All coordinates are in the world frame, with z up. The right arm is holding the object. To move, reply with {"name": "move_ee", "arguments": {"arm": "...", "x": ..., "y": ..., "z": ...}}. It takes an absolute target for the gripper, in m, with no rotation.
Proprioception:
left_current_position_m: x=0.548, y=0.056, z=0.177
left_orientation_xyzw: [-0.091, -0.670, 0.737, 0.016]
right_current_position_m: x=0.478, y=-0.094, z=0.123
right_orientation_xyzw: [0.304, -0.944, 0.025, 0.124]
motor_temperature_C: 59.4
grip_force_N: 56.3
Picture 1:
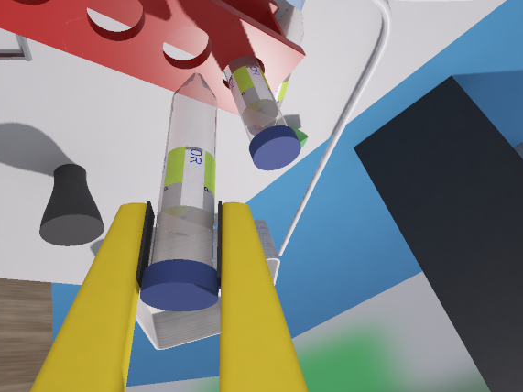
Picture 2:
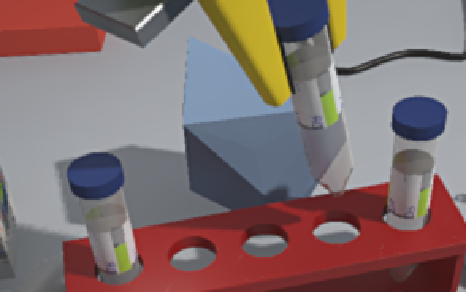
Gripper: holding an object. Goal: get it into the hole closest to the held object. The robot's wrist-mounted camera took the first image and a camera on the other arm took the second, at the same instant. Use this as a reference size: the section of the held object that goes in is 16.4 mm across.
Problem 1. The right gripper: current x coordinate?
0.478

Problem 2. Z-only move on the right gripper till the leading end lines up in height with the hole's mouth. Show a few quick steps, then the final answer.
Now at x=0.478, y=-0.094, z=0.123
Move by x=0.000, y=0.000, z=-0.018
x: 0.478 + 0.000 = 0.478
y: -0.094 + 0.000 = -0.094
z: 0.123 - 0.018 = 0.105
Answer: {"name": "move_ee", "arguments": {"arm": "right", "x": 0.478, "y": -0.094, "z": 0.105}}

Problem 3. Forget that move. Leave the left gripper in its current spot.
{"name": "move_ee", "arguments": {"arm": "left", "x": 0.548, "y": 0.056, "z": 0.177}}
